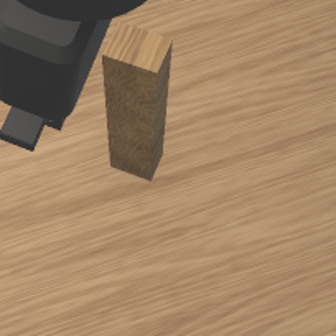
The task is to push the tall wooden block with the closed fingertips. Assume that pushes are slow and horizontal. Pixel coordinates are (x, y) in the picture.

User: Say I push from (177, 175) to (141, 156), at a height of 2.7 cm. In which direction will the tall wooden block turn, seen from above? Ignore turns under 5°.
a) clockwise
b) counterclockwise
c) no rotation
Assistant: a
